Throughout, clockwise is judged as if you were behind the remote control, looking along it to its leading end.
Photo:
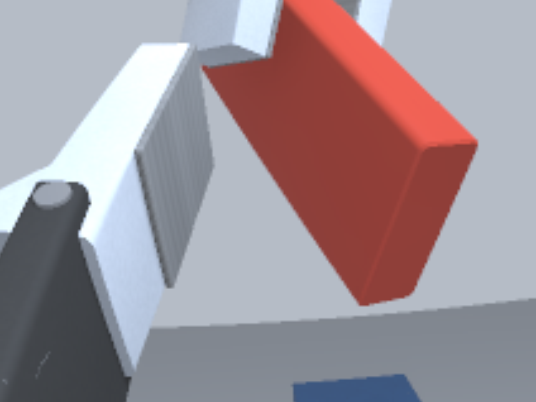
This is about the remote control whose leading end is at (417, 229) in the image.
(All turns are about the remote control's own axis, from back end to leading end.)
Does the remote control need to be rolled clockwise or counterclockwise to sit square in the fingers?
counterclockwise
